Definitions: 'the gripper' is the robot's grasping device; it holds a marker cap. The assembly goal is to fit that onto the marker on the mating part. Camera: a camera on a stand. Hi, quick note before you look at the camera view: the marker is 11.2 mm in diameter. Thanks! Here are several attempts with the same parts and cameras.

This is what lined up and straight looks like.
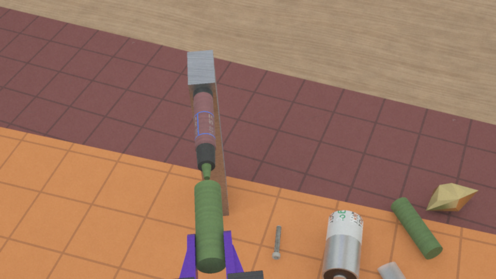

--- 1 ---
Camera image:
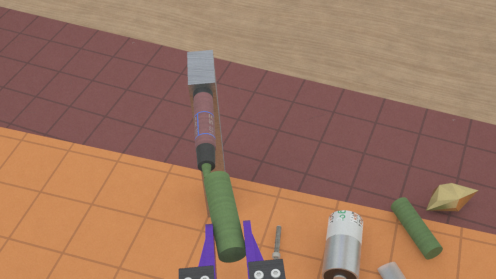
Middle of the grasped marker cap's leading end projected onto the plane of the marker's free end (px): [216, 177]
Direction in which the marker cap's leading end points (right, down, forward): [-0.20, -0.73, 0.65]

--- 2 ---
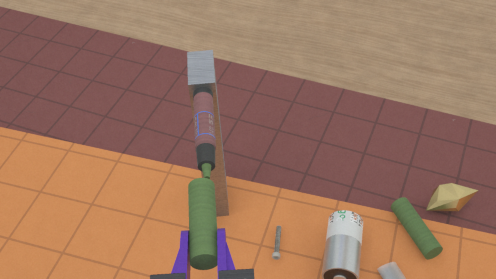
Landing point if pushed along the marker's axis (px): [201, 180]
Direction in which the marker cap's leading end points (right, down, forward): [-0.09, -0.72, 0.69]

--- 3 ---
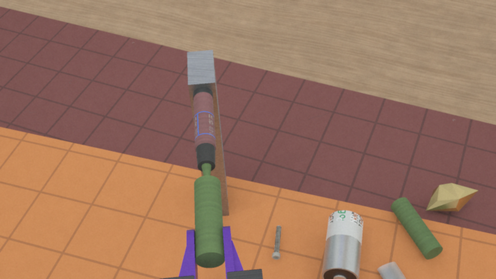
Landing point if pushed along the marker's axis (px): [207, 178]
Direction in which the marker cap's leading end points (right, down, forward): [-0.08, -0.73, 0.68]

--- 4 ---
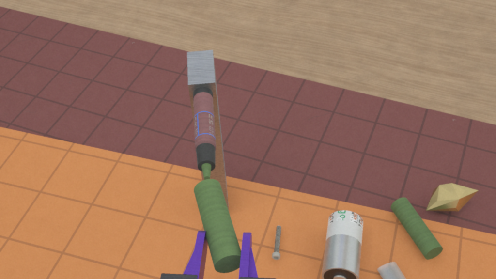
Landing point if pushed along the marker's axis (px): [206, 170]
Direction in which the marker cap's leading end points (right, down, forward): [-0.26, -0.69, 0.67]

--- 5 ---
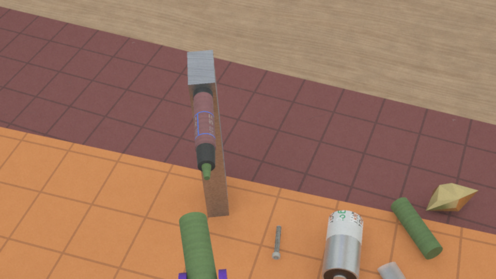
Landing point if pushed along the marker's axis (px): [191, 179]
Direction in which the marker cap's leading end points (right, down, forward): [-0.19, -0.79, 0.59]

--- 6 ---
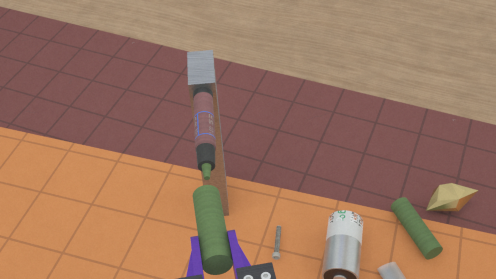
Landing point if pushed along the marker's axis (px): [205, 176]
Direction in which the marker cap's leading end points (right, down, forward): [-0.17, -0.61, 0.77]

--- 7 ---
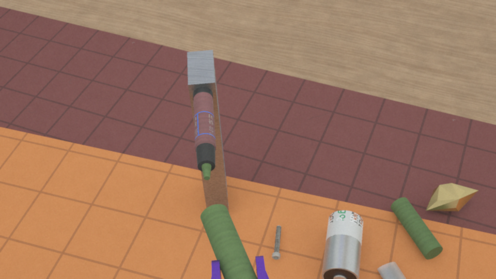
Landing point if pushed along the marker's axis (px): [211, 173]
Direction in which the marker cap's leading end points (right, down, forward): [-0.35, -0.67, 0.65]
